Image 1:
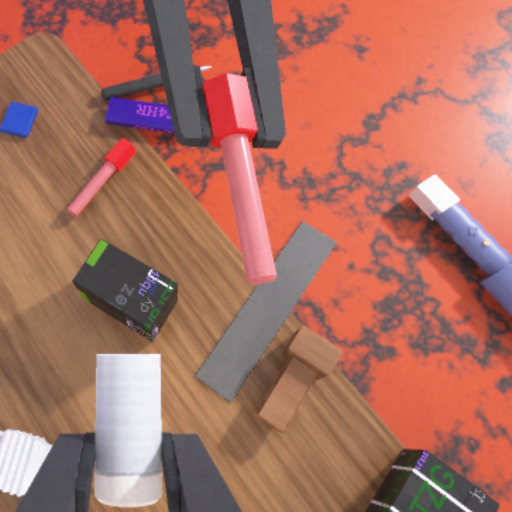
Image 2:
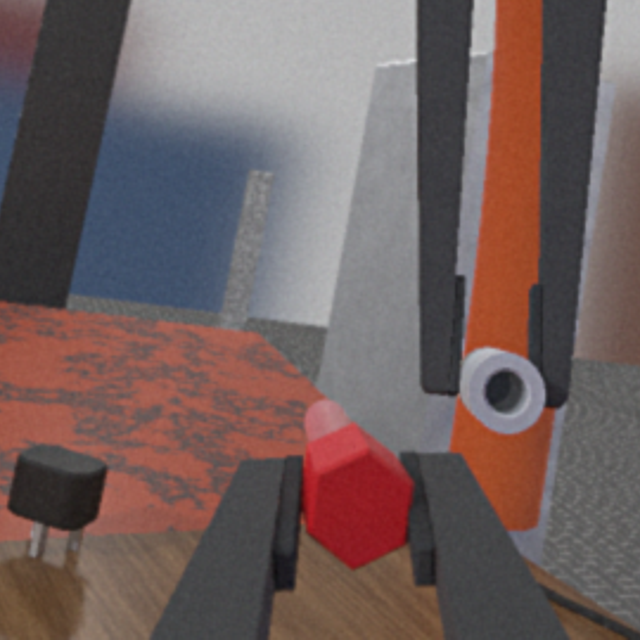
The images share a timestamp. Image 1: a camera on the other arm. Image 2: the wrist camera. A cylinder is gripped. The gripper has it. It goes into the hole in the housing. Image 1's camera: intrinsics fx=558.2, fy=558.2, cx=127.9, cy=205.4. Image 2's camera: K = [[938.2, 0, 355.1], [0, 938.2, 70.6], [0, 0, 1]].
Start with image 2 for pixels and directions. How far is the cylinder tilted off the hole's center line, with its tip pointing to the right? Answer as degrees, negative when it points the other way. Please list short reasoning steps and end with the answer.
Tip at (325, 421)
50 mm back along its center line: (354, 491)
If it were straight, that would be at (307, 464)
The difference has a component of 46.6 px to the right
At about 7.73 px/mm, that's 46.6 / 7.73 = 6.0 mm
Its back end leans asin(6.0 / 50) = 7° that way, so its tip points to the left
Answer: -7

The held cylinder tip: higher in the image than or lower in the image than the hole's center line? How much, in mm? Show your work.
Tip at (325, 421), hole at (506, 392)
Gap along the axis ≈ 18.1 mm
Pushed straight in, it lands at (329, 410)
Its miss has a component of 18.2 px toward the bottom of the picture
Scale that way ≈ 5.28 px/mm
Offset = 18.2 / 5.28 = 3.4 mm
Answer: 3.4 mm lower

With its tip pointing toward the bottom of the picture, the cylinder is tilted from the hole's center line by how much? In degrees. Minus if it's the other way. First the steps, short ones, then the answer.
Tip at (325, 421)
50 mm back along its center line: (354, 491)
If it were straight, that would be at (307, 464)
The difference has a component of 27.7 px toward the bottom of the picture
At about 8.33 px/mm, that's 27.7 / 8.33 = 3.3 mm
Its back end leans asin(3.3 / 50) = 4° that way, so its tip points toward the top of the picture
Answer: -4

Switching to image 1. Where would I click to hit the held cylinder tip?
(262, 282)

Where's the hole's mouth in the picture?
(128, 354)

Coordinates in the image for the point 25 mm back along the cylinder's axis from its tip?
(244, 191)

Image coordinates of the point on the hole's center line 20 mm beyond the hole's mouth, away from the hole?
(128, 270)

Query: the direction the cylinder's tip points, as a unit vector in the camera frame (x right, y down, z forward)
[0.13, 0.95, -0.30]

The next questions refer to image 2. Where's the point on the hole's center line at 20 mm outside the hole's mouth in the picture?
(522, 402)

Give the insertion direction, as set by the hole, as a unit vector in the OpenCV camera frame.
[0.01, 0.25, 0.97]

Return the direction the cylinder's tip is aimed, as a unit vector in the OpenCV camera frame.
[-0.11, 0.18, 0.98]

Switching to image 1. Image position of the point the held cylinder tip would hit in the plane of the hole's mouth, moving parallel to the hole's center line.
(266, 354)

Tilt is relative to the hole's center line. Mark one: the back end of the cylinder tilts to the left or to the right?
left

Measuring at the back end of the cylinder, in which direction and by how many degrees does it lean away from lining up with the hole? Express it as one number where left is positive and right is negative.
+8°
